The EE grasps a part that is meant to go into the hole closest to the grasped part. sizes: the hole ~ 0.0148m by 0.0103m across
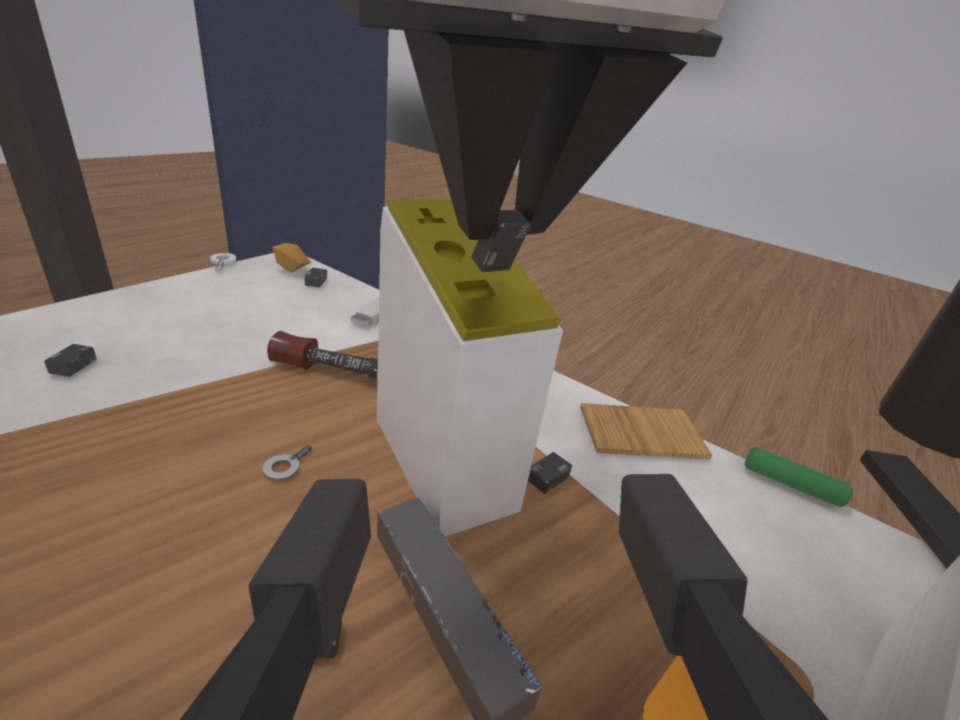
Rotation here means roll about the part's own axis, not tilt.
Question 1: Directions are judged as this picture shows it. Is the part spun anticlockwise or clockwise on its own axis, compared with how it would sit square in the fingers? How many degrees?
anticlockwise, 5°
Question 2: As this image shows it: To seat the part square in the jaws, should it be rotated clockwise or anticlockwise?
clockwise
